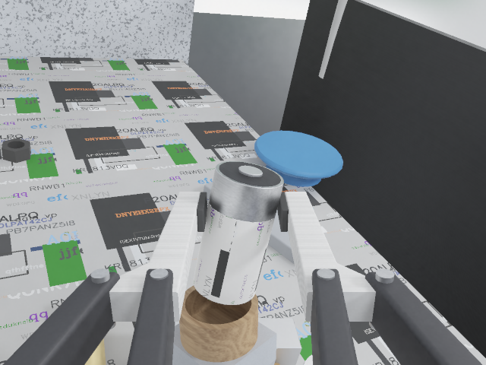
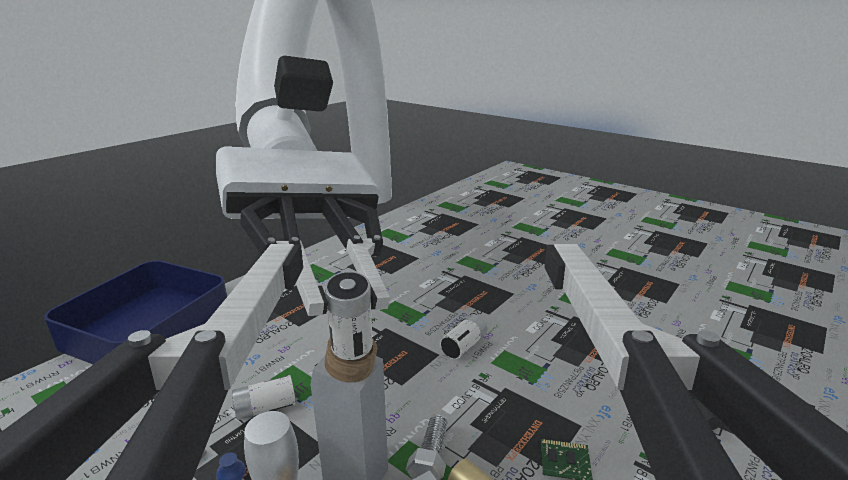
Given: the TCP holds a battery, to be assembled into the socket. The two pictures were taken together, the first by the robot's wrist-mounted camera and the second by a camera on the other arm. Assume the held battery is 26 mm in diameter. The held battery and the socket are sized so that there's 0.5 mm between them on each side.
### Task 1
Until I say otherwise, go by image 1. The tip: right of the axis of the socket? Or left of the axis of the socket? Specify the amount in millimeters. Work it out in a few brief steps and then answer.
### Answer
Tip at (224, 285), socket at (218, 302)
Gap along the axis ≈ 5.4 mm
Pushed straight in, it lands at (224, 296)
Its miss has a component of 6.2 px right
Scale that way ≈ 2.44 px/mm
Offset = 6.2 / 2.44 = 2.5 mm
Answer: right, 2.5 mm
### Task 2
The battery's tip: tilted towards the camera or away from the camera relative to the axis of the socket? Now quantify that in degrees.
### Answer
towards, 1 degree
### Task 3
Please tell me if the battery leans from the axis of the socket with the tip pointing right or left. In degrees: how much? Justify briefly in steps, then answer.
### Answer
Tip at (224, 285)
50 mm back along its center line: (250, 173)
If it were straight, that would be at (222, 171)
The difference has a component of 27.9 px right
At about 2.71 px/mm, that's 27.9 / 2.71 = 10.3 mm
Its back end leans asin(10.3 / 50) = 12° that way, so its tip points left
Answer: left, 12 degrees
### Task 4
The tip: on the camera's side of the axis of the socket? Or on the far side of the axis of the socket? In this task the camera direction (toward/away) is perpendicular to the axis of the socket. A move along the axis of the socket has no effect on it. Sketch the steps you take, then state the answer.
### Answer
Image 1: tip at (224, 285), socket at (218, 302)
Image 2: tip at (351, 344), socket at (352, 346)
Let g be the gap along the axis, d the offset away from image 1's camera, and s the offset to the right in image 1
s ≈ 2.5 mm
In image 1 it looks 6.5 mm out along the axis: 0.8 g + 0.6 d - 0.01 s = 6.5
In image 2 it looks 0.9 mm out along the axis: 0.73 g - 0.6 d - 0.31 s = 0.9
Solving: g = 5.4 mm, d = 3.7 mm
Answer: far side
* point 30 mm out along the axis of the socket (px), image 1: (216, 237)
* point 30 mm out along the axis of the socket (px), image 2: (359, 310)
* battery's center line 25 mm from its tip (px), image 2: (349, 316)
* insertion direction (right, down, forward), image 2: [-0.21, 0.84, 0.49]
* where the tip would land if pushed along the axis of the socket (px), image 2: (350, 350)
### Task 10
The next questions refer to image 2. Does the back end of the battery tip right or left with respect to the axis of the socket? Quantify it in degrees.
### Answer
left, 10 degrees
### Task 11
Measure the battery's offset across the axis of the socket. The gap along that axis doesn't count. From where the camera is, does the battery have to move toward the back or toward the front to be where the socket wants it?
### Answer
back
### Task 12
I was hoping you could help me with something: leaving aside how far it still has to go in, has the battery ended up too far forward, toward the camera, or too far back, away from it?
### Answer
forward
